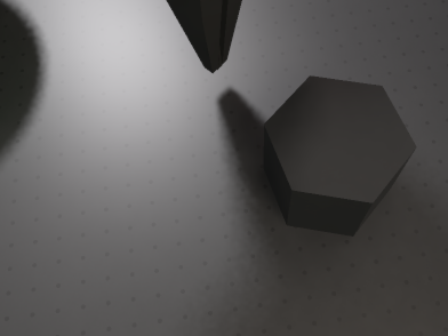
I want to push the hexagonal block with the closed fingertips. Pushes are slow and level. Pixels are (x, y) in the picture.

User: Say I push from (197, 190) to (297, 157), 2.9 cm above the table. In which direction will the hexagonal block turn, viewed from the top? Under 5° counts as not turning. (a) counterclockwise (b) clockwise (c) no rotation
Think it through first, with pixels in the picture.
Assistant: In the picture, it goes mostly right.
The center of mass is at (332, 158). Projected to the push's height, it's at (336, 143).
The push's line passes through the center of mass.
Pushing right, through the center of mass, slides it with almost no turn.
Answer: c
